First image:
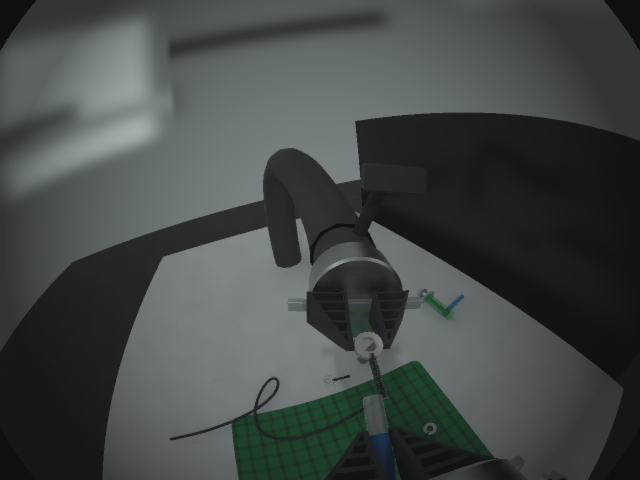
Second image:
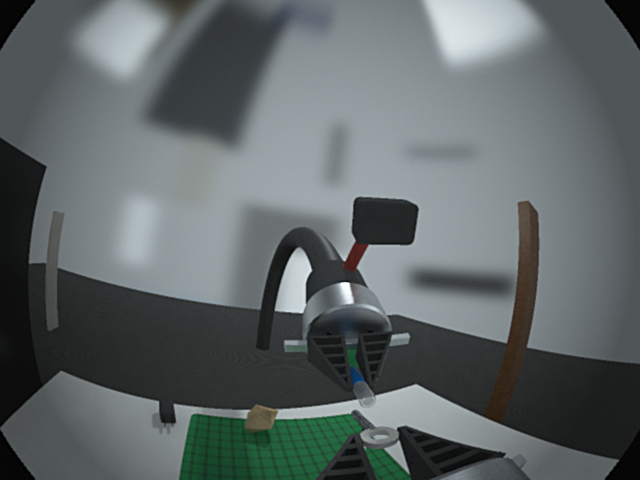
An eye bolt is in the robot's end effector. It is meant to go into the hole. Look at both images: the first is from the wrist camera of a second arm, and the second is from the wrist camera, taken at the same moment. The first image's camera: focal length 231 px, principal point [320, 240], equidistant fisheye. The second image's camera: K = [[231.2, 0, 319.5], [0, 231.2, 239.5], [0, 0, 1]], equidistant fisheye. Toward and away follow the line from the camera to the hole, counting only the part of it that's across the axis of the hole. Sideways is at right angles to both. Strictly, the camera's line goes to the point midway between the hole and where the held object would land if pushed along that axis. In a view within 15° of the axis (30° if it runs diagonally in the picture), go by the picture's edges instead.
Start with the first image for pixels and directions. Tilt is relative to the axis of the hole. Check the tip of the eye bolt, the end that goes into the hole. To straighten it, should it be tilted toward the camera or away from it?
Toward the camera

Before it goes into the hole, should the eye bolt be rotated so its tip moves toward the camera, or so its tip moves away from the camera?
It should be rotated so its tip moves toward the camera.

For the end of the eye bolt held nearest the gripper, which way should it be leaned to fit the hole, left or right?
right

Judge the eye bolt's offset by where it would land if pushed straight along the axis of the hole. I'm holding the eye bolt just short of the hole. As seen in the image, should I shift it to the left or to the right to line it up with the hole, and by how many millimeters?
To the left, 5.8 mm

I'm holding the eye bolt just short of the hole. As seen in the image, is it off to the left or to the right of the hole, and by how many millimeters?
To the right, 5.8 mm

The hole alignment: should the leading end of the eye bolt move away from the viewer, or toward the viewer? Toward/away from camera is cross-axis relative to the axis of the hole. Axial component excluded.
Toward

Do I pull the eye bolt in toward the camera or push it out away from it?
Pull it in toward the camera, 8.9 mm.
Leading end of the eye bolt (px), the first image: [384, 399]
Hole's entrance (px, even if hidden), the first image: [372, 397]
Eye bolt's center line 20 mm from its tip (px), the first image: [374, 367]
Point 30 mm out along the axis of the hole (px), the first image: [364, 350]
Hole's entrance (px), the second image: [368, 401]
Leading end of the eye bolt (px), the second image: [354, 413]
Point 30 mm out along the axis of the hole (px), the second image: [384, 427]
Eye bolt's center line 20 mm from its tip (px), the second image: [367, 425]
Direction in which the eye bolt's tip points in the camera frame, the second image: [-0.19, 0.33, 0.92]
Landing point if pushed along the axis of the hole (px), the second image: [354, 412]
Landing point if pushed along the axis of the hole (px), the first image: [384, 400]

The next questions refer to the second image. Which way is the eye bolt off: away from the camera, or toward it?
away

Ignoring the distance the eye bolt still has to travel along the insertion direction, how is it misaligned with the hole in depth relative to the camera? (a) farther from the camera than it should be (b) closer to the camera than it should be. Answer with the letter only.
a
